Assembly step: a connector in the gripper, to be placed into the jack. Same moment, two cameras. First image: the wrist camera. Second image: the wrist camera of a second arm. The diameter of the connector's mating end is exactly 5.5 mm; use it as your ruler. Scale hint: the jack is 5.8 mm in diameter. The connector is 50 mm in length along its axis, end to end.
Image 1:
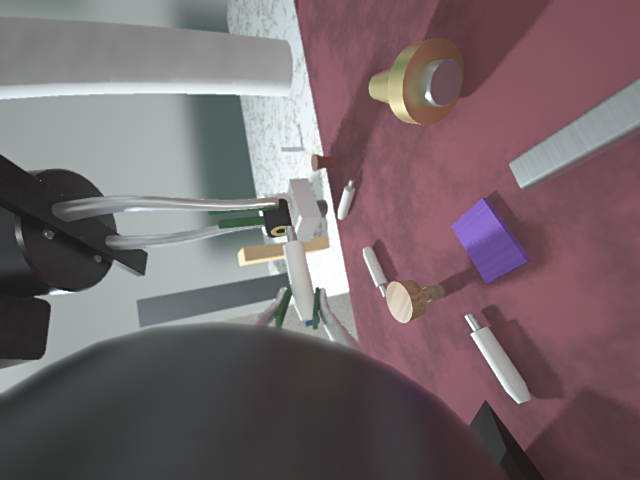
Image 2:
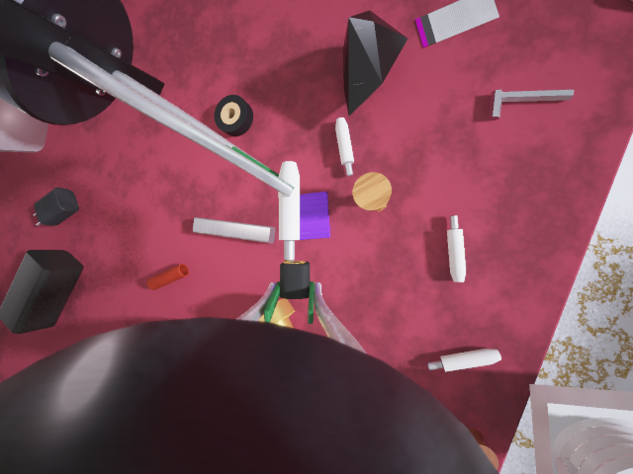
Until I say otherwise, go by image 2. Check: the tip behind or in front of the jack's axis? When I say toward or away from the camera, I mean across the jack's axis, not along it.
behind
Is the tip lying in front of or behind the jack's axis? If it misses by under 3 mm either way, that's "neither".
behind
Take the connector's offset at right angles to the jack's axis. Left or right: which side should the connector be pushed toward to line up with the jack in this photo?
right
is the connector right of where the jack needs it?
no
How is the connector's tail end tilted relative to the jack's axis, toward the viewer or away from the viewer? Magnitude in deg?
0 degrees
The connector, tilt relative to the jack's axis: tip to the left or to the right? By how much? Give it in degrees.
0 degrees
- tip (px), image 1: (289, 226)
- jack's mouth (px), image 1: (281, 230)
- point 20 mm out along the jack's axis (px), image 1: (287, 264)
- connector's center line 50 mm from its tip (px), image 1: (308, 318)
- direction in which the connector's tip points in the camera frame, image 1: [-0.22, -0.89, 0.40]
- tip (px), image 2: (289, 260)
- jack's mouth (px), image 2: (294, 262)
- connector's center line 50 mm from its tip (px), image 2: (289, 163)
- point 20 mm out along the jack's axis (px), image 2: (294, 222)
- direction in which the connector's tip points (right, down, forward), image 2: [0.00, 1.00, 0.02]
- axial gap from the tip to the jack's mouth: 0.2 mm
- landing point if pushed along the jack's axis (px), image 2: (289, 261)
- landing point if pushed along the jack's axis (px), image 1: (289, 226)
